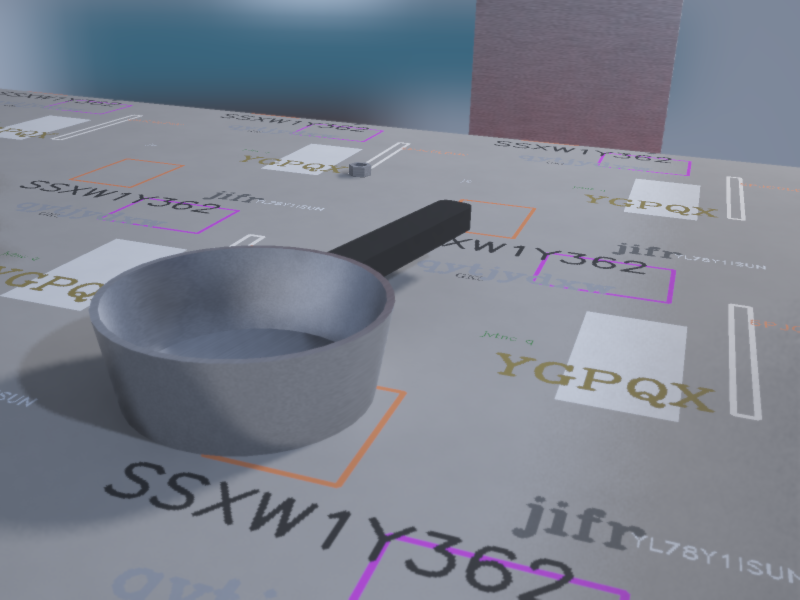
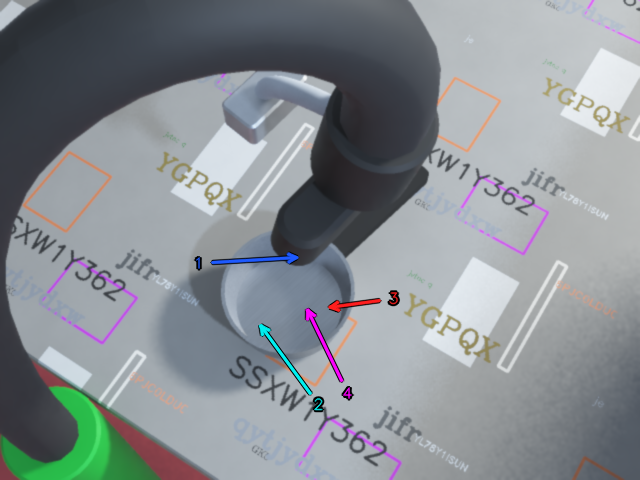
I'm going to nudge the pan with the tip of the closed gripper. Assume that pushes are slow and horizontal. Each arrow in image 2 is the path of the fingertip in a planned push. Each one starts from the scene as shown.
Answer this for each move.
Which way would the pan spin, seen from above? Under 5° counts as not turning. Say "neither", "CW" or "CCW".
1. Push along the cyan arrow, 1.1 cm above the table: CW
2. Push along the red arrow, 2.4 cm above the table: CW
